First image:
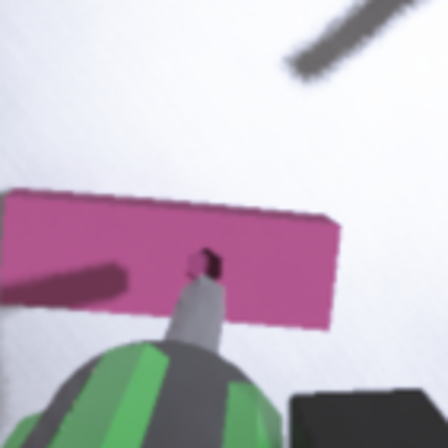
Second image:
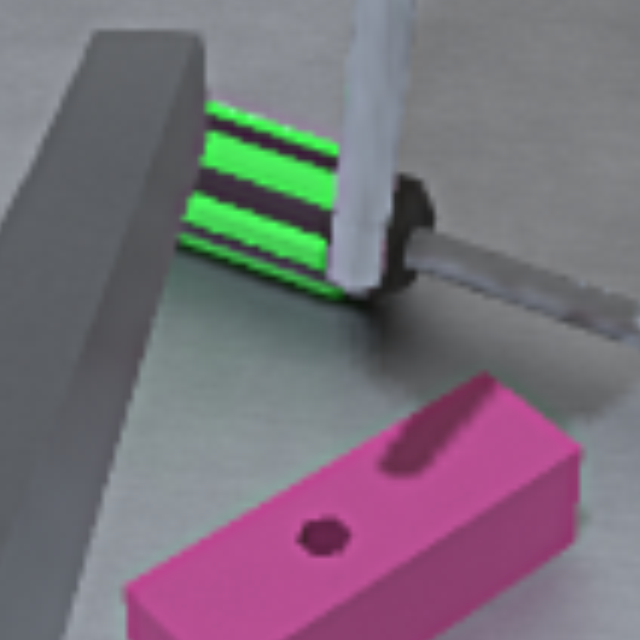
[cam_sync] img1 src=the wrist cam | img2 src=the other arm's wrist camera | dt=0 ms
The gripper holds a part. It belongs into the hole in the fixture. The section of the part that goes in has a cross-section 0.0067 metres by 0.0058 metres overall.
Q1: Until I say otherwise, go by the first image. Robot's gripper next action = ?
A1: Swing the part's rear end 7° to the right, pivoting on its tip. Roll it 7° clockwise, as seen from its rear end. Move the part 3.4 mm to the right and 2.2 mm toward the bottom of the picture. Then guide it straight in.
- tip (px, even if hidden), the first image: [203, 297]
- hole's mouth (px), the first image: [204, 267]
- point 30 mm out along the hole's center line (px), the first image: [219, 296]
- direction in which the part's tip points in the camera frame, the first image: [0.08, -0.28, 0.96]
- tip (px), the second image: [354, 276]
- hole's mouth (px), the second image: [324, 536]
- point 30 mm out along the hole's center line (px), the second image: [321, 364]
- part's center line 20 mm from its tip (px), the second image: [370, 135]
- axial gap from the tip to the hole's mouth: 43.1 mm
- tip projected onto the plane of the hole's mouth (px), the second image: [355, 531]
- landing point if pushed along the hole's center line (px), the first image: [185, 255]
